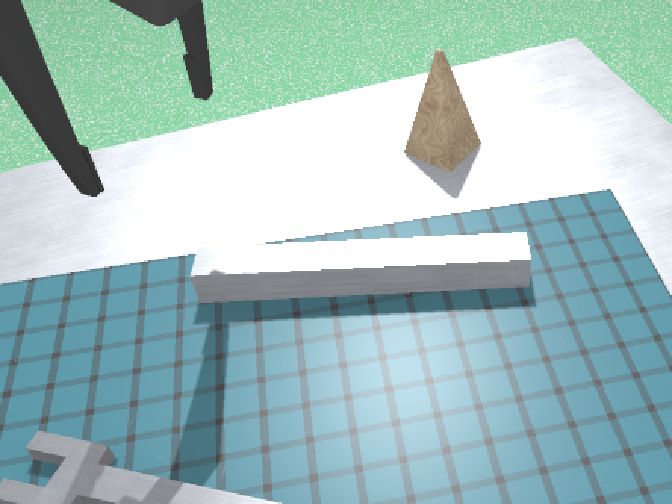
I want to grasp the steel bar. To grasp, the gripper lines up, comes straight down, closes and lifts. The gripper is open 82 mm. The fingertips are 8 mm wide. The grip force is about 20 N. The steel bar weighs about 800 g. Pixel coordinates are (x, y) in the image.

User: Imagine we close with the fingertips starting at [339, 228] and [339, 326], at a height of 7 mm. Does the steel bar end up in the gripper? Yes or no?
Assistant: Yes
